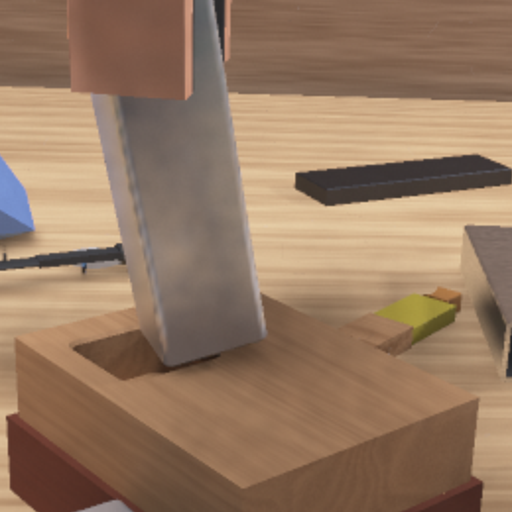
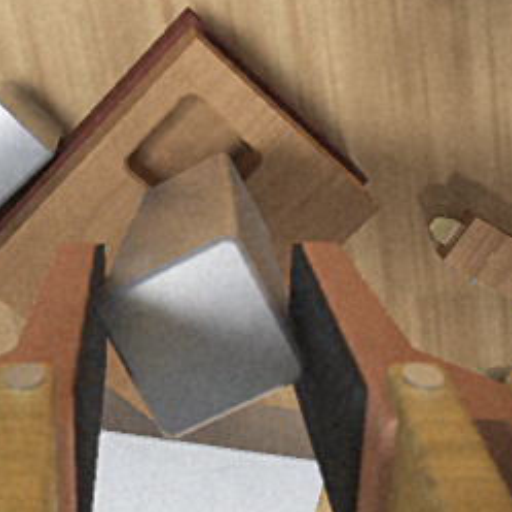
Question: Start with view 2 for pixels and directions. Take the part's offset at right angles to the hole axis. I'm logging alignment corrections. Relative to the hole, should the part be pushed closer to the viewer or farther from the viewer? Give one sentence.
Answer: It should be pushed closer to the viewer.

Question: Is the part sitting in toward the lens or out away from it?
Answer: out

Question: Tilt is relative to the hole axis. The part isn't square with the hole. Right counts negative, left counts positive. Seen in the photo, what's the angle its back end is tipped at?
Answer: 3°

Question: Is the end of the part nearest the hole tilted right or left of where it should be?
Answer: right

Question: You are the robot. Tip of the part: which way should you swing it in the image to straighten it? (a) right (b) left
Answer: b

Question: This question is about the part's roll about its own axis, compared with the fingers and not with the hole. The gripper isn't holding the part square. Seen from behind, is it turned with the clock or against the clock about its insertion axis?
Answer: It's turned against the clock.

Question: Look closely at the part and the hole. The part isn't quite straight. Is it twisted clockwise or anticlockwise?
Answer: clockwise

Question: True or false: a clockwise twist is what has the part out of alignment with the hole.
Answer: True

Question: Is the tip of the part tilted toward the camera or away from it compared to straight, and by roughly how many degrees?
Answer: Away from the camera, 10°

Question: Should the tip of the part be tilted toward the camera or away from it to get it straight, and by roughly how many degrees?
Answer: Toward the camera, 10°
